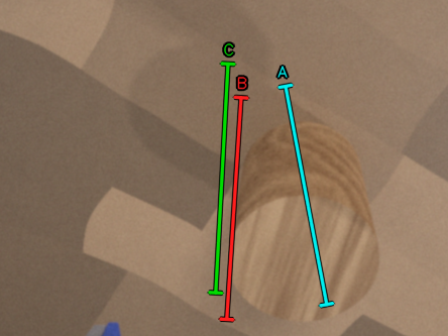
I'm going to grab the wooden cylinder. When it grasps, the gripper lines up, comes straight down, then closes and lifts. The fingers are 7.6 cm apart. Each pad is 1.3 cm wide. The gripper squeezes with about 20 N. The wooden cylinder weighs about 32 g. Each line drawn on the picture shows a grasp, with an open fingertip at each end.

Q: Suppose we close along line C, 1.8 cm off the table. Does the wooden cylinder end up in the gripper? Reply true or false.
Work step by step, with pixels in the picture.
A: Open fingertips: [215, 292] and [228, 63]
Way in: clear.
The fingers overlap it by 2.7 cm from their tips.
They only catch its edge, so the first finger pushes it aside.
Answer: false
